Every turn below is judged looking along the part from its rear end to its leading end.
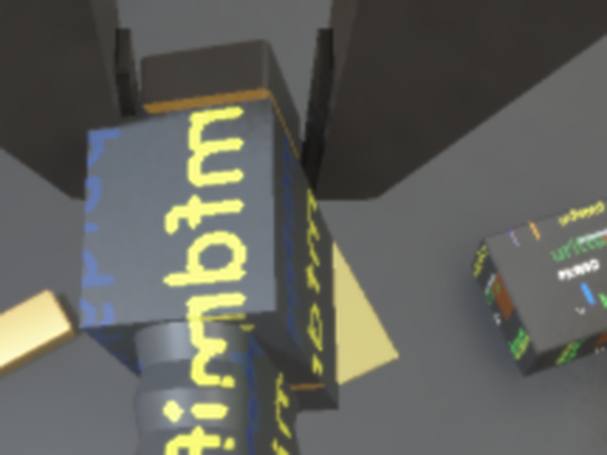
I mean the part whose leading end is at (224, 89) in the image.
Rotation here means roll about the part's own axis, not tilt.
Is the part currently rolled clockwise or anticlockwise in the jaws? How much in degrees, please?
15° anticlockwise
